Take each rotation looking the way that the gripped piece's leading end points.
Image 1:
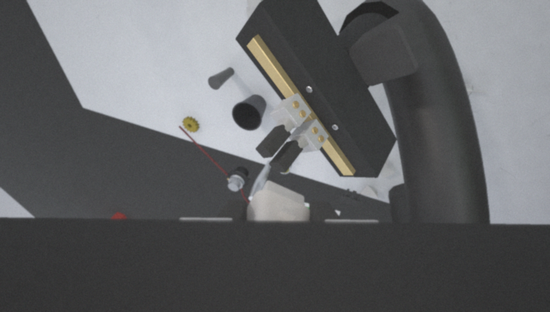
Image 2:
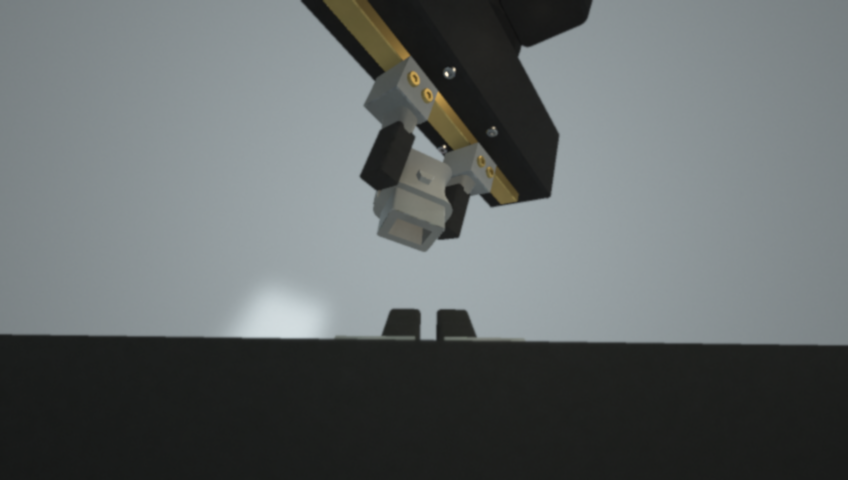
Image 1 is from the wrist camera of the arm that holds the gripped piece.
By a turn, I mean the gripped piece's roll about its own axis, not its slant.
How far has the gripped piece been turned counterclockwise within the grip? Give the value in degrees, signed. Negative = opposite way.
-25

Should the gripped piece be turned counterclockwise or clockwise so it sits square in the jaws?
counterclockwise

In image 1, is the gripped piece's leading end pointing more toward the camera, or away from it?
away
